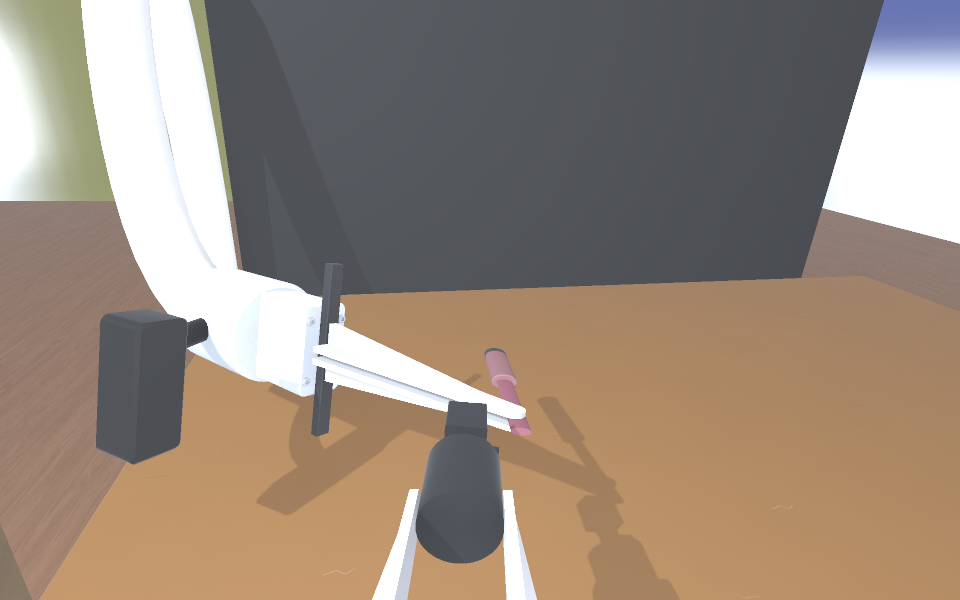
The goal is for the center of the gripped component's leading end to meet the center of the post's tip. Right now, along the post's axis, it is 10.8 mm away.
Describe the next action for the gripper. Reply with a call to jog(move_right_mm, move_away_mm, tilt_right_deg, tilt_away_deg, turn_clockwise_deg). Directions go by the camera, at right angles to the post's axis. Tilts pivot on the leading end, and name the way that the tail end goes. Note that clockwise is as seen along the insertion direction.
jog(19.1, 17.1, 4, -4, 3)
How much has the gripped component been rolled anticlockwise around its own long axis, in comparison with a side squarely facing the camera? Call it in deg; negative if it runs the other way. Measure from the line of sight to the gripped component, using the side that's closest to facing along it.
-1
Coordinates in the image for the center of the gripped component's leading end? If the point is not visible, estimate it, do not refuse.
(467, 413)
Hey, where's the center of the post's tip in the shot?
(521, 431)
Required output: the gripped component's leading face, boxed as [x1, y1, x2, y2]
[447, 400, 487, 425]
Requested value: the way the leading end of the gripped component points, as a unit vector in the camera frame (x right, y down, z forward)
[0.00, -0.24, 0.97]
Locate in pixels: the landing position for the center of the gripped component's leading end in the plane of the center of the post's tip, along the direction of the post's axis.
(466, 403)
